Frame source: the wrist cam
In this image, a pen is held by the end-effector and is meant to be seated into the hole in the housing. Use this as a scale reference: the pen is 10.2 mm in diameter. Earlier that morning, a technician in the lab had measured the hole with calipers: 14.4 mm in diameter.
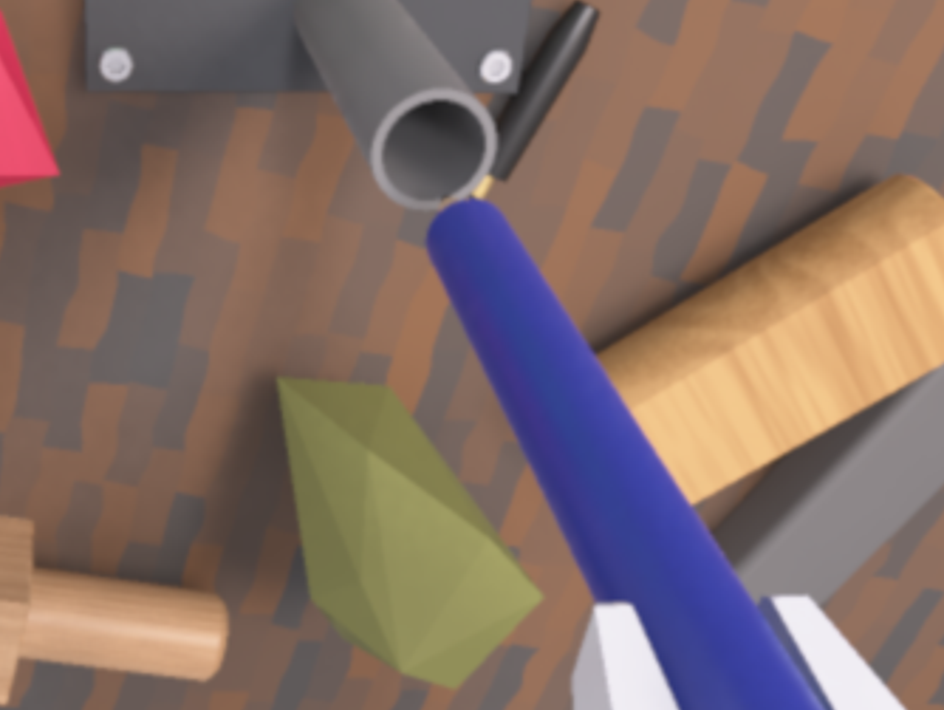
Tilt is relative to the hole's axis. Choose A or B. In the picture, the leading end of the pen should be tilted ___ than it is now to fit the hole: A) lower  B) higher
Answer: B
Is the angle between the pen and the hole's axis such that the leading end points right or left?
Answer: right
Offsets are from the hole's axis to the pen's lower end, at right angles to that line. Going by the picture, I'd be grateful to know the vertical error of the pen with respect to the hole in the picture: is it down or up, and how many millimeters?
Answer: Down, 3 mm
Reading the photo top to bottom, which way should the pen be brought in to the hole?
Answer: Toward the top
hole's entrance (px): (433, 151)
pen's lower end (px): (445, 199)
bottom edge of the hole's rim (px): (428, 200)
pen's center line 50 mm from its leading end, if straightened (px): (569, 398)
